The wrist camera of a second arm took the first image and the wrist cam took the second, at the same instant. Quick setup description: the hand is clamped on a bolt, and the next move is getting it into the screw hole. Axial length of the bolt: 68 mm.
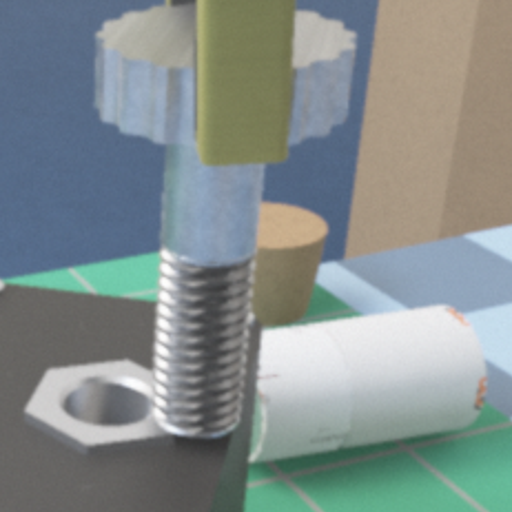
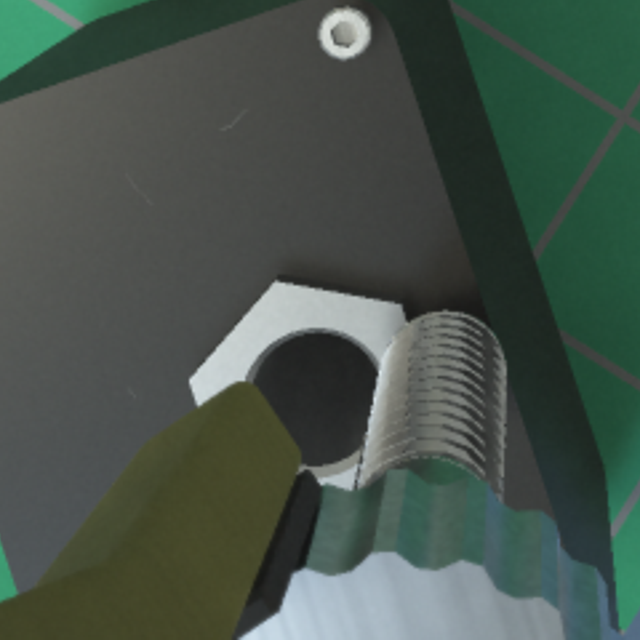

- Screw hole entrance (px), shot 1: (108, 400)
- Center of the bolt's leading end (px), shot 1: (195, 416)
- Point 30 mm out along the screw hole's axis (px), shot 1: (113, 250)
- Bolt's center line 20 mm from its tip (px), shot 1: (202, 317)
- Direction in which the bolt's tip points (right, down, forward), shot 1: [0.04, 0.86, 0.51]
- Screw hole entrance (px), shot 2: (315, 403)
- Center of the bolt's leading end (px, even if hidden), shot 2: (443, 370)
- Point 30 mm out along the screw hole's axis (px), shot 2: (267, 548)
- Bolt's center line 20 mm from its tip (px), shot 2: (432, 458)
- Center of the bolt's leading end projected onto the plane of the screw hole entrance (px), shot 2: (444, 369)
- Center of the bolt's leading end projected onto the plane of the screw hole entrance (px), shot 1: (194, 417)
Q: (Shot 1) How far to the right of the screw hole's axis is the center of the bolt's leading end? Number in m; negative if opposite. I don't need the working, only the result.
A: 0.0156
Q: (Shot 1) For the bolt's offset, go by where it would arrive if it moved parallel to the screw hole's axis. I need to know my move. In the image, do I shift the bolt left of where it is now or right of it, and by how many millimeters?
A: Left of it, 15.6 mm
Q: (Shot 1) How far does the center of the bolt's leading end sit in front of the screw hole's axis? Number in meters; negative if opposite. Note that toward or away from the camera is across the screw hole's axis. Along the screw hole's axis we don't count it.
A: 0.0043
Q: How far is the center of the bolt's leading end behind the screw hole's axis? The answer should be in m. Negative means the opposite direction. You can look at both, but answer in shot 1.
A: -0.0043
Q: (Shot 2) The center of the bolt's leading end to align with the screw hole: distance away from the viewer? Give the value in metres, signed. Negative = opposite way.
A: 0.0073
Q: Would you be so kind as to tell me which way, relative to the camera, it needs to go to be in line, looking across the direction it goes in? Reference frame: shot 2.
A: Away from the camera
